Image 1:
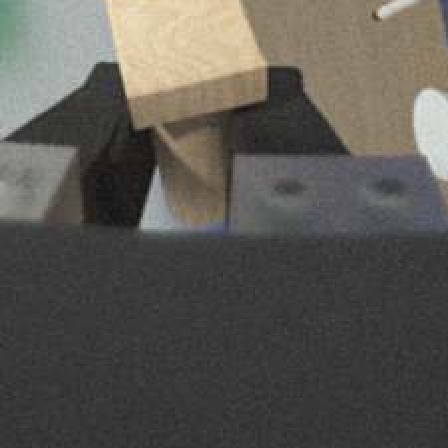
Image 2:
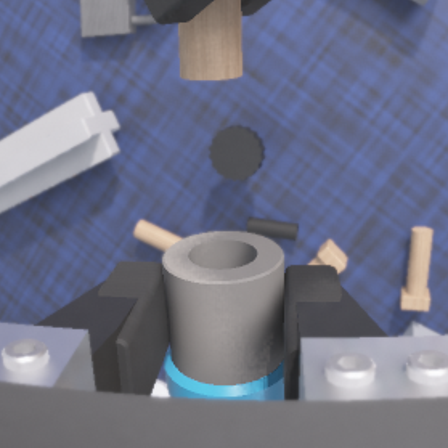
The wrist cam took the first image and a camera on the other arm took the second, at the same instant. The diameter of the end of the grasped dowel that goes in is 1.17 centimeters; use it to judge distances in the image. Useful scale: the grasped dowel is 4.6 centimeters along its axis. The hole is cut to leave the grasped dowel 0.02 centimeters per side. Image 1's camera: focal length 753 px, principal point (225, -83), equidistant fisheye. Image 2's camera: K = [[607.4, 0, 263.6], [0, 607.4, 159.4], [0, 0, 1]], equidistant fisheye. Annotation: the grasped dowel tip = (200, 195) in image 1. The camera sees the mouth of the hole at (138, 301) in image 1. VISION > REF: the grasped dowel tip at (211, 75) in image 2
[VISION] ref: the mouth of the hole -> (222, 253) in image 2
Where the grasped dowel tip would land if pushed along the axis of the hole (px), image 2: (216, 219)
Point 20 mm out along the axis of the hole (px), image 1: (124, 266)
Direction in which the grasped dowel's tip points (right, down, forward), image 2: [0.01, 0.96, 0.28]
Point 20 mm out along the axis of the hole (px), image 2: (218, 143)
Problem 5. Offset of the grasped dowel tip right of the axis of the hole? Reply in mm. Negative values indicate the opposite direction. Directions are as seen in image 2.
-0.9
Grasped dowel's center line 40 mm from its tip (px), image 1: (184, 53)
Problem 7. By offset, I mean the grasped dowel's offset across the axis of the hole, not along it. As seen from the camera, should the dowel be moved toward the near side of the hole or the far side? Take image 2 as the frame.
near
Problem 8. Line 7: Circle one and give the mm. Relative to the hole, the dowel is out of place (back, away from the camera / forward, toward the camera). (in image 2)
Back, away from the camera, 16.3 mm
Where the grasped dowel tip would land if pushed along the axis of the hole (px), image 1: (208, 257)
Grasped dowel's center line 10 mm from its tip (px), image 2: (209, 22)
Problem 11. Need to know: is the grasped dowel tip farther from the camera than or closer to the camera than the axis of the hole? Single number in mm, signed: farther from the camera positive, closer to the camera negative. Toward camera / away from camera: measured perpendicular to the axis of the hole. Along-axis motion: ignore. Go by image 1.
5.8
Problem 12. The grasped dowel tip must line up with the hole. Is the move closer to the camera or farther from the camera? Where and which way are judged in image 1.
Closer
